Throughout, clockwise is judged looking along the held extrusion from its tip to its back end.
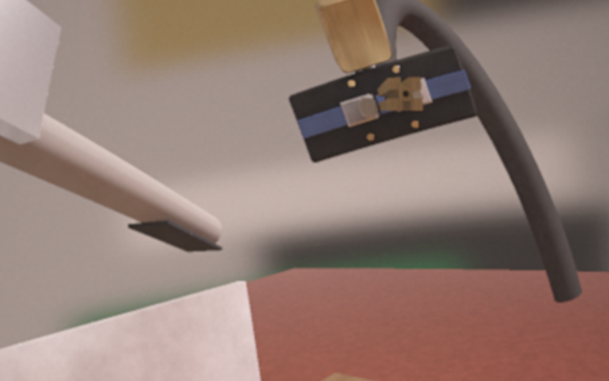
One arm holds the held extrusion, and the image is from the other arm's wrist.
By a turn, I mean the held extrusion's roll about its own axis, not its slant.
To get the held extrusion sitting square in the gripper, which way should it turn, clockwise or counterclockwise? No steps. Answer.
counterclockwise
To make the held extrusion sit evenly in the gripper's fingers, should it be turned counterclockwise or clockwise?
counterclockwise
